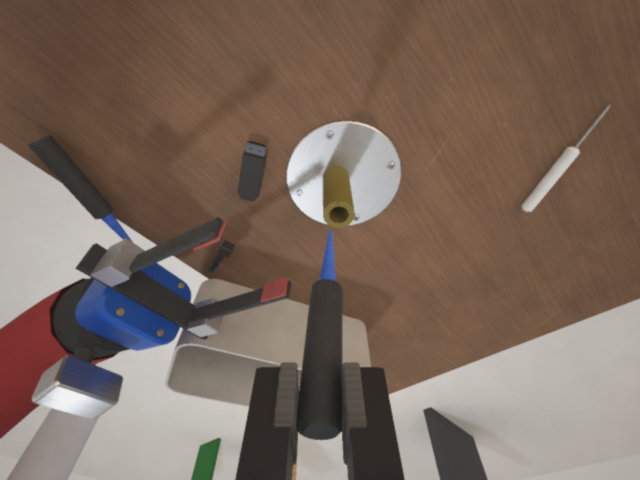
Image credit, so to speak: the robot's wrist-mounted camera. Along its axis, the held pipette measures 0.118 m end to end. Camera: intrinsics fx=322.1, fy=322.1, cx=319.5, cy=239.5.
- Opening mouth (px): (338, 215)
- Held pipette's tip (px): (330, 231)
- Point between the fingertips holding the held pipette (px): (320, 383)
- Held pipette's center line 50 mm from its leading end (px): (326, 288)
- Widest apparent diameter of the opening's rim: 20 px
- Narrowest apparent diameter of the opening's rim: 17 px
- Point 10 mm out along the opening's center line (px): (339, 223)
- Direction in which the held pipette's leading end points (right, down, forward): [0.06, -0.61, 0.79]
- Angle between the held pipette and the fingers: 6°
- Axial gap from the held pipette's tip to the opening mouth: 15 mm
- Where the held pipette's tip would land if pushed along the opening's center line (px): (329, 217)
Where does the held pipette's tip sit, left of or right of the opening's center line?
Left
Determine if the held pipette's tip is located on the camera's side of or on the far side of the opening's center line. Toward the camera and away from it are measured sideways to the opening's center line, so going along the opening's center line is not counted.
Far side
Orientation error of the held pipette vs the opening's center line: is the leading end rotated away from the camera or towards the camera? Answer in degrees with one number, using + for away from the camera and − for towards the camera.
1
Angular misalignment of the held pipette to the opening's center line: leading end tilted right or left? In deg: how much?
Right, 3°
